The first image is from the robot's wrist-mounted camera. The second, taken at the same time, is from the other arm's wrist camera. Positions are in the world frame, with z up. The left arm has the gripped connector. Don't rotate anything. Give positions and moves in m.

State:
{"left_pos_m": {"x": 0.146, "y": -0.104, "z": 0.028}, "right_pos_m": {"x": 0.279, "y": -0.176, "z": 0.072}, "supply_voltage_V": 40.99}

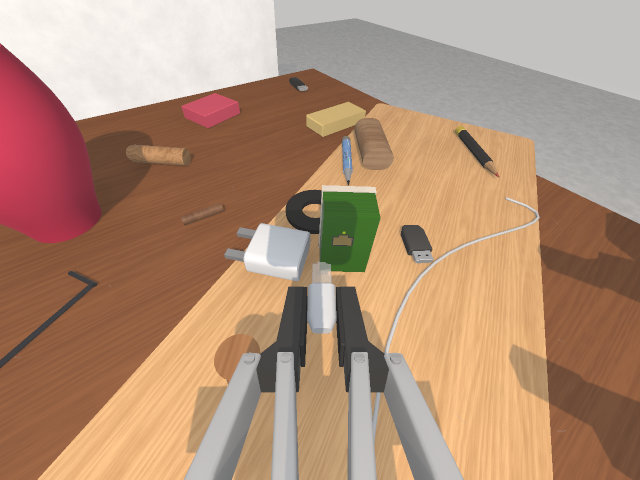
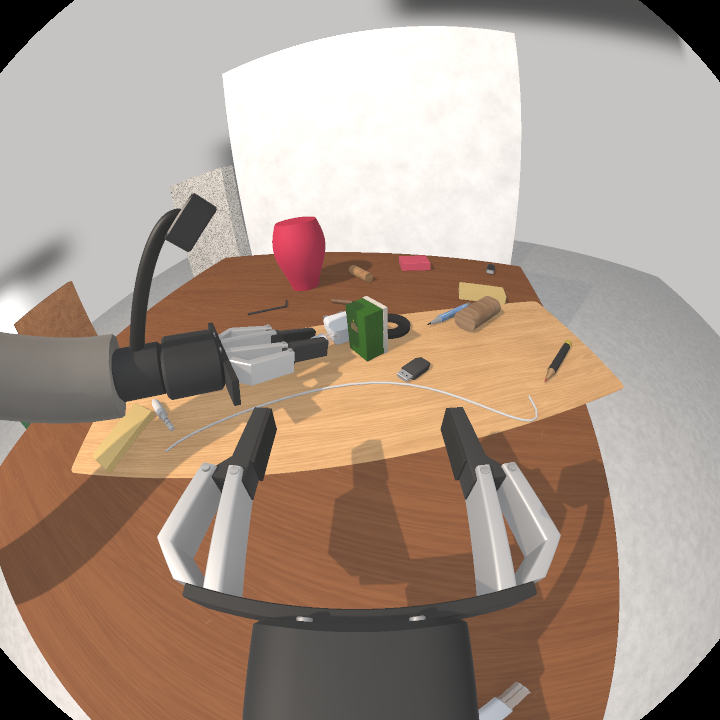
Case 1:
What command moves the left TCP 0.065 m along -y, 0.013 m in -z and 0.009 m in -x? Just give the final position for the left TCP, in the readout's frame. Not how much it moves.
{"x": 0.137, "y": -0.169, "z": 0.015}
